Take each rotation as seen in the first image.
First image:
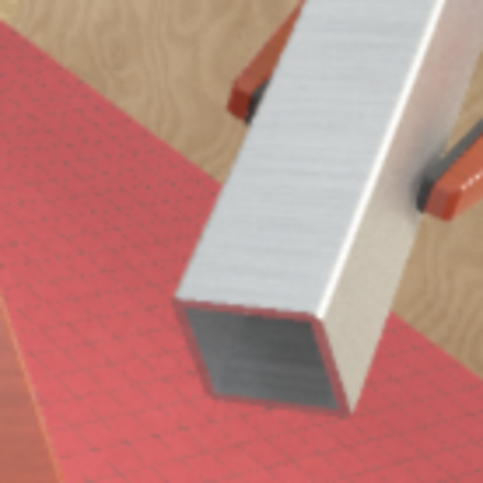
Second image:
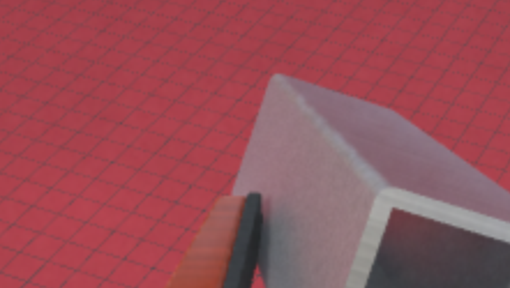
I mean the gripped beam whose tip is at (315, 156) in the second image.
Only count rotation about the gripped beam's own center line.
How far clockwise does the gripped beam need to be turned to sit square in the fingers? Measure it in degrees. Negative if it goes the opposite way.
20
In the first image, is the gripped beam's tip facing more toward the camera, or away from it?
toward
